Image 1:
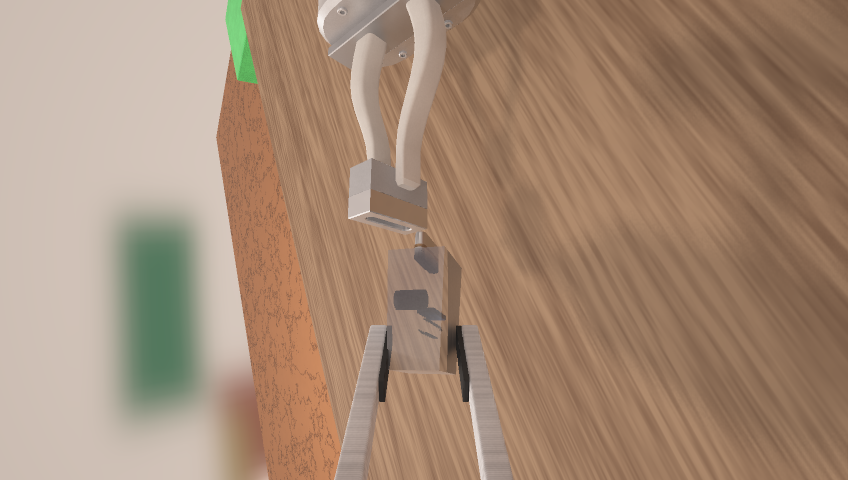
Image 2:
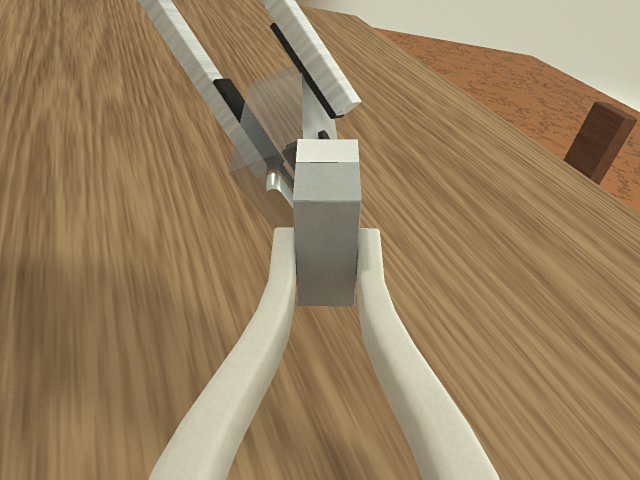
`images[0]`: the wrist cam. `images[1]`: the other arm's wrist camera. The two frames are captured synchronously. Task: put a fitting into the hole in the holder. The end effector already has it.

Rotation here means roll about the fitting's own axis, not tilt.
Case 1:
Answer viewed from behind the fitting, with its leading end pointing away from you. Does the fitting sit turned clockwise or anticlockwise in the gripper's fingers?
anticlockwise
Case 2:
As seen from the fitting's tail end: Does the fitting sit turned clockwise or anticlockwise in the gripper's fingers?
anticlockwise
